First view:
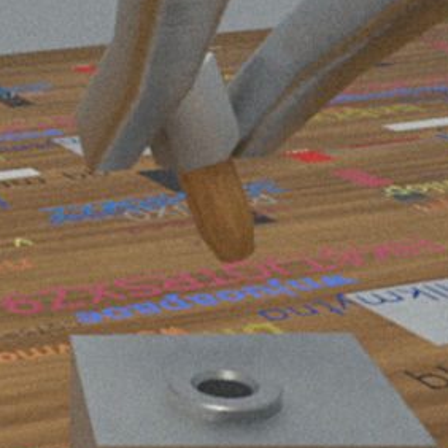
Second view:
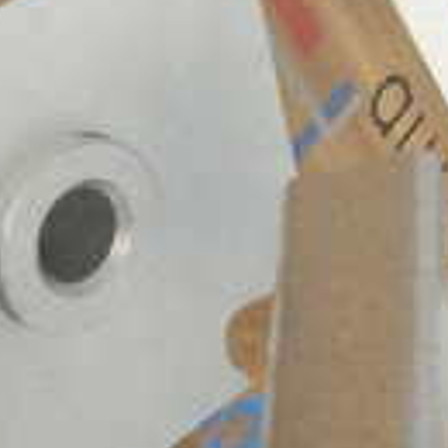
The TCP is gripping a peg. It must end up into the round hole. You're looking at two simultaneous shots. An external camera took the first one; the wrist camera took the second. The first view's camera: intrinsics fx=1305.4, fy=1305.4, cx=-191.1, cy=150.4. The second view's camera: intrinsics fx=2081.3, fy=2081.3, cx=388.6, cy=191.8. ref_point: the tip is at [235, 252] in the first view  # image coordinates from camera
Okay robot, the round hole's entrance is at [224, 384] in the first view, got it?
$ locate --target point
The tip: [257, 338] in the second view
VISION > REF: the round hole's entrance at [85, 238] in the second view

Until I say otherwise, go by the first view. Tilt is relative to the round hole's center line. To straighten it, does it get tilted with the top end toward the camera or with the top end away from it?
Top away
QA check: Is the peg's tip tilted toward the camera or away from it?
The tip is tilted 12° away from the camera.
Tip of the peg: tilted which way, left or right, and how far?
18° to the right
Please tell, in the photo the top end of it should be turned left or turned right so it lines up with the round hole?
right
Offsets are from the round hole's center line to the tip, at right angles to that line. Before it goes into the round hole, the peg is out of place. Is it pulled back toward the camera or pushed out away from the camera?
Pulled back
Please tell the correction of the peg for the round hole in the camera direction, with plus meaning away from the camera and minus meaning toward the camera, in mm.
+2.1 mm
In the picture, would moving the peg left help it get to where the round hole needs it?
Yes
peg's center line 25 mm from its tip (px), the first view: [189, 127]
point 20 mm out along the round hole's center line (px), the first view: [228, 278]
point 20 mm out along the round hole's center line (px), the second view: [230, 300]
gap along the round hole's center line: 25.6 mm
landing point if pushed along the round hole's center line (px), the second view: [69, 256]
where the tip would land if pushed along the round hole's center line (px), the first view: [231, 389]
